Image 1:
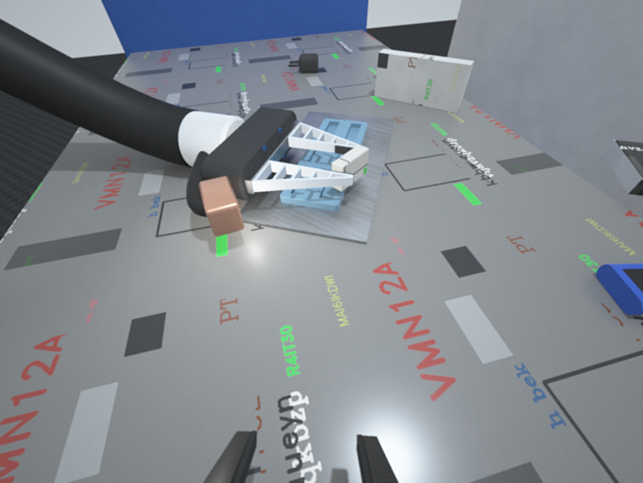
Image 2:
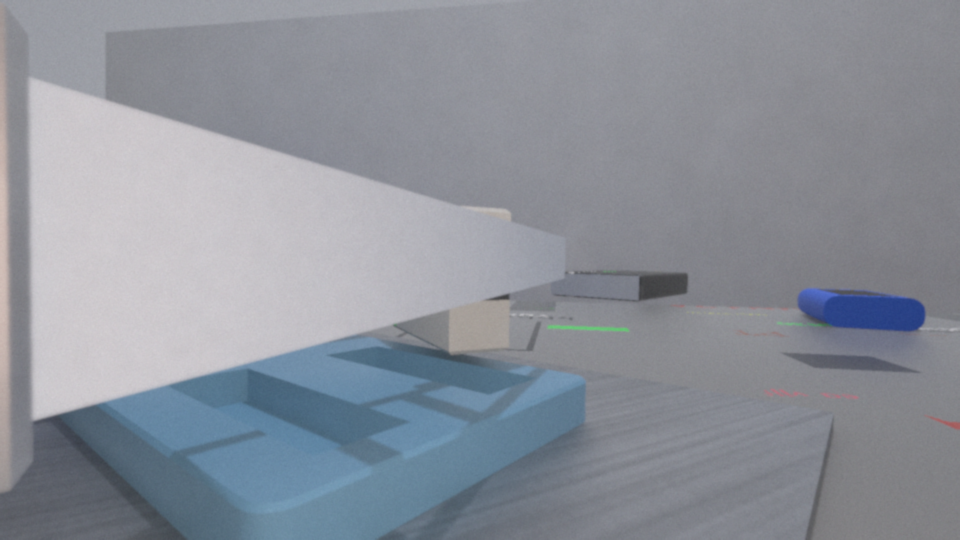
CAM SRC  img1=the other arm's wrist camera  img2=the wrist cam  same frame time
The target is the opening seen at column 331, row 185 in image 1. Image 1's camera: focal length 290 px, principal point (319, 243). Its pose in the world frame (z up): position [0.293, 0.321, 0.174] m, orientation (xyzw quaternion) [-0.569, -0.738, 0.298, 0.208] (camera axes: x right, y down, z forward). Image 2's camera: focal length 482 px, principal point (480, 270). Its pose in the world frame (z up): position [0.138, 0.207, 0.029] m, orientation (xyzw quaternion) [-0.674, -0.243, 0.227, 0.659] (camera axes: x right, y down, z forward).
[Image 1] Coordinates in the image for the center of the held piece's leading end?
(349, 179)
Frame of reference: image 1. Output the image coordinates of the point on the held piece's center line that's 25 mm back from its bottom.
(351, 156)
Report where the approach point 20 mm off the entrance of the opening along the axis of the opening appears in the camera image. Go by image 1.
(330, 167)
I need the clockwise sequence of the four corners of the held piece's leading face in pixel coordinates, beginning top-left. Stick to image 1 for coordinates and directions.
(332, 187), (357, 169), (365, 172), (341, 191)
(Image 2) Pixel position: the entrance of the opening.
(421, 365)
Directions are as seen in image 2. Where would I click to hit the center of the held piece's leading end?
(440, 336)
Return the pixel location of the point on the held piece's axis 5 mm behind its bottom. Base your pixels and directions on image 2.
(441, 313)
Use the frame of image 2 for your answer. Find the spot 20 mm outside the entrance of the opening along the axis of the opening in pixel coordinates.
(422, 251)
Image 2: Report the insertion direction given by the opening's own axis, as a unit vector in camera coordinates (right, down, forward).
[-0.01, 1.00, 0.03]
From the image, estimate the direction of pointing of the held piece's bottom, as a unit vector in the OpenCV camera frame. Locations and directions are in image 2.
[-0.02, 1.00, 0.02]
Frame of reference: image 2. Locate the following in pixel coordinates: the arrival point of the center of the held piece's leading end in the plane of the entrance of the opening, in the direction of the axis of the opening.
(440, 346)
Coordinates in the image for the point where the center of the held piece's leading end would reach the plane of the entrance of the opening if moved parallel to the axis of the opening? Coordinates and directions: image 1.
(349, 181)
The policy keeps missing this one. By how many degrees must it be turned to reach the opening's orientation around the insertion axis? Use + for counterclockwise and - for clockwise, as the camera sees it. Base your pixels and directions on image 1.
25.7°
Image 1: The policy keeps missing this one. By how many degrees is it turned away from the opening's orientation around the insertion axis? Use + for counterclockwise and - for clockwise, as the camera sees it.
-25.7°
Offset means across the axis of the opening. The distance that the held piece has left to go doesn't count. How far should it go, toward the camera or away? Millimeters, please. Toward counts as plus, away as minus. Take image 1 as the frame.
+6.7 mm
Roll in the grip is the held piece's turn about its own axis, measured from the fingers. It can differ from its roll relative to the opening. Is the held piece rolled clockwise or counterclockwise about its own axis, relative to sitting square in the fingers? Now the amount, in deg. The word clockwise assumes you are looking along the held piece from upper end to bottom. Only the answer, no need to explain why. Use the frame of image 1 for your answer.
Clockwise, 22.6°
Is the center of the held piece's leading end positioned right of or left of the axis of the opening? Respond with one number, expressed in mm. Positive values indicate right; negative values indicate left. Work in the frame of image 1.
17.3
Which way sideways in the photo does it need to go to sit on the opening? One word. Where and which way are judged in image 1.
left
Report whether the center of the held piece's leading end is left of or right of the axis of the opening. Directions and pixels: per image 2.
Right
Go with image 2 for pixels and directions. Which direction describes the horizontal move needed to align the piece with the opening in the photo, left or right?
Left
